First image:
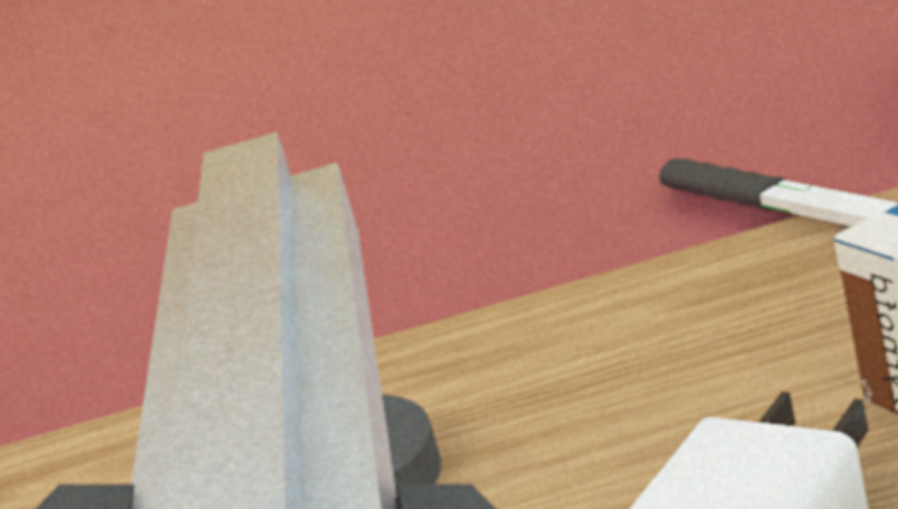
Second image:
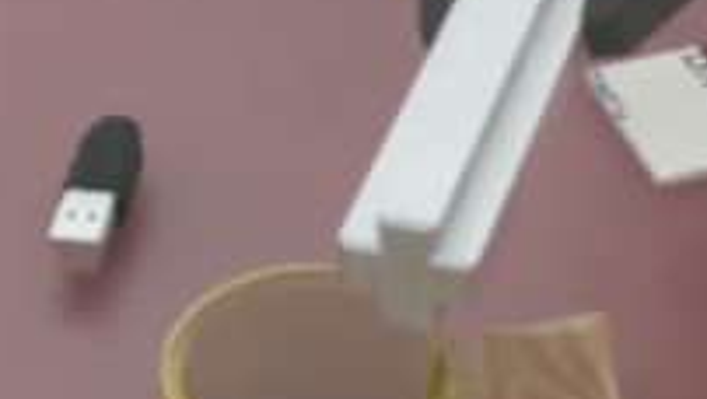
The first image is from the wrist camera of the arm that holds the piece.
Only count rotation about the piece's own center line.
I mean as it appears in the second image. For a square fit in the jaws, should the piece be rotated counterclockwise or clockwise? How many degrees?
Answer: 17° counterclockwise
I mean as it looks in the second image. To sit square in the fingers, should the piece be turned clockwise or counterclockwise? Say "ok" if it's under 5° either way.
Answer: Counterclockwise
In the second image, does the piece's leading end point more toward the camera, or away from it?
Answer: Toward
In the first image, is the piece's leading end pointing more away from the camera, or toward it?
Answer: Away
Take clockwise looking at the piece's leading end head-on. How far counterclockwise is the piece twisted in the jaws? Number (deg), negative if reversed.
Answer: -17
